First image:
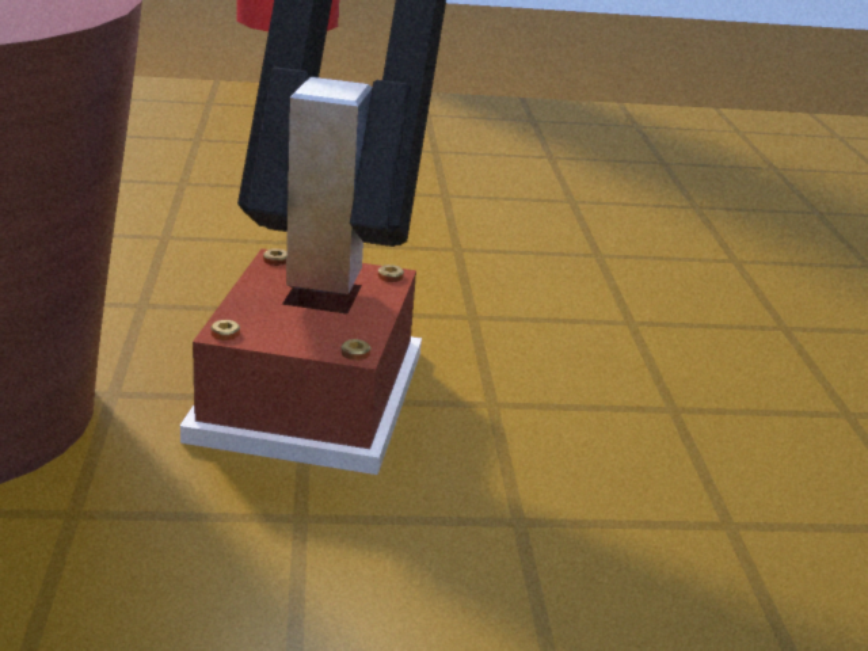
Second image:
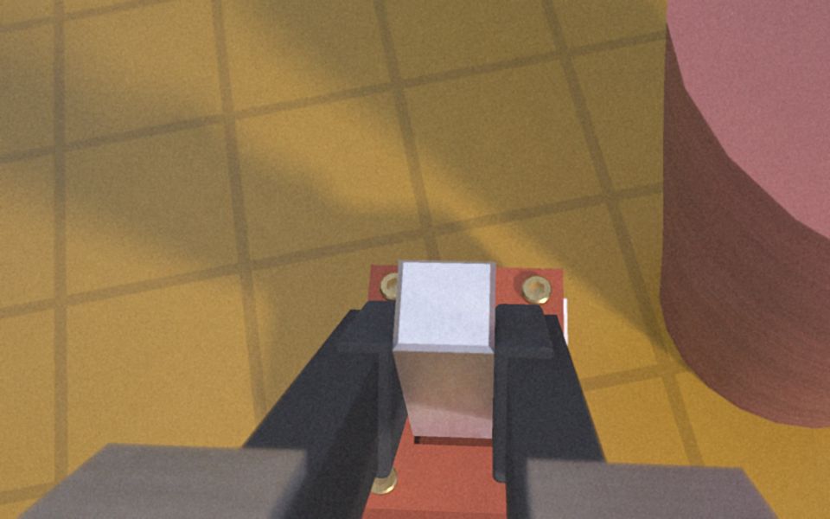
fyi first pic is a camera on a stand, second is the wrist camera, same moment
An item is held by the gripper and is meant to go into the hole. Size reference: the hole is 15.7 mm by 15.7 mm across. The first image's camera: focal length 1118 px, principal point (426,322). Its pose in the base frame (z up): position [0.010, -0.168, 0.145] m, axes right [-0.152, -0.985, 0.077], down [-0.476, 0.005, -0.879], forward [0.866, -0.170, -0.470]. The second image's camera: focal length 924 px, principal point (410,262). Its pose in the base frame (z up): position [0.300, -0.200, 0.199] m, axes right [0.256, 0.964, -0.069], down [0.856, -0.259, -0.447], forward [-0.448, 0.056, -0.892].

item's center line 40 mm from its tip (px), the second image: (446,318)
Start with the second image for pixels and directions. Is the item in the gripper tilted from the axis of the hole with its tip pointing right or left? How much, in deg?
0°
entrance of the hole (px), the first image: (322,294)
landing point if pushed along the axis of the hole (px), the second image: (454,407)
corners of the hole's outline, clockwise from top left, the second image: (418,366), (496,369), (495,447), (413,444)
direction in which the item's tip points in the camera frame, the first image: [-0.08, 0.88, 0.47]
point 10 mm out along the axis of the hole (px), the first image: (324,256)
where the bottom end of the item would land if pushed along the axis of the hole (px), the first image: (324,294)
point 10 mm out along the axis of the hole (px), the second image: (454,389)
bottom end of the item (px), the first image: (324,279)
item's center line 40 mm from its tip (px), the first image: (331,114)
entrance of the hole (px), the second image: (455,406)
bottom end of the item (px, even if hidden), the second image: (453,400)
